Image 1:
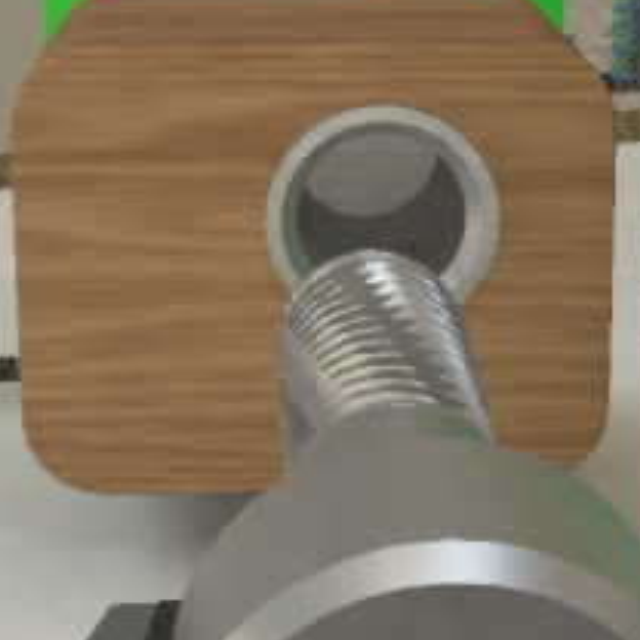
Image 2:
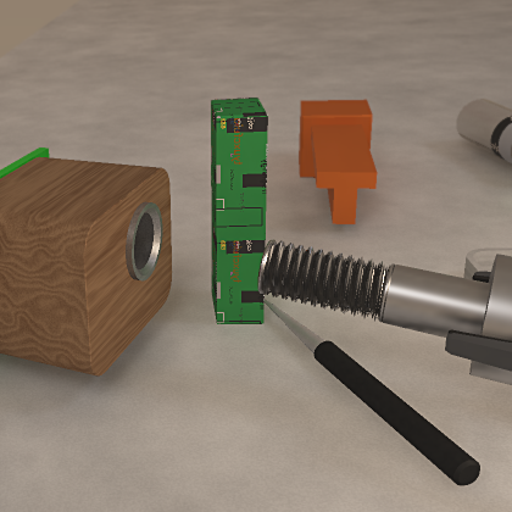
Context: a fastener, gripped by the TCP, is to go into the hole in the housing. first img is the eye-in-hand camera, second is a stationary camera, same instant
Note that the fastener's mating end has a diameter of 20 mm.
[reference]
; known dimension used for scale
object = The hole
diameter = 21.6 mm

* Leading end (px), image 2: (265, 266)
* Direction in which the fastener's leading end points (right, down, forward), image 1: [-0.09, -0.32, 0.94]
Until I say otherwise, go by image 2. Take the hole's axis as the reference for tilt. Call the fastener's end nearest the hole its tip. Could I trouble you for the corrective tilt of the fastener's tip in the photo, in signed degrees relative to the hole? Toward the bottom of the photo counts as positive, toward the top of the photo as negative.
+4.4°
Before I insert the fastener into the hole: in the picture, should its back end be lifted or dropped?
Lifted
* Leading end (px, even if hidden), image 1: (371, 334)
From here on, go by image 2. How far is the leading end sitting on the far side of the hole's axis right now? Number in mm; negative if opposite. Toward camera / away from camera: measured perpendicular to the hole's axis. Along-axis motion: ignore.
-2.9
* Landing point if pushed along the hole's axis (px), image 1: (352, 231)
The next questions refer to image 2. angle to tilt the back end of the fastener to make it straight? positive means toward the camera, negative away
+2.6°
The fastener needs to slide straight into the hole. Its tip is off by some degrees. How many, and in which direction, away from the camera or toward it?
2.6 degrees, toward the camera.
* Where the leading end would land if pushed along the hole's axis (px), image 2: (143, 248)
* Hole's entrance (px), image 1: (382, 221)
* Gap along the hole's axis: 44.9 mm
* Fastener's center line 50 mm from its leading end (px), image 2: (423, 301)
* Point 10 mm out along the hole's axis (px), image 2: (173, 245)
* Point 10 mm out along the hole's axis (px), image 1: (387, 241)
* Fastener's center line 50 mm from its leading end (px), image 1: (406, 560)
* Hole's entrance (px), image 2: (147, 241)
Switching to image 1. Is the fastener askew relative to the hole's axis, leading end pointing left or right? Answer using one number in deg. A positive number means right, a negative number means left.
-0.4
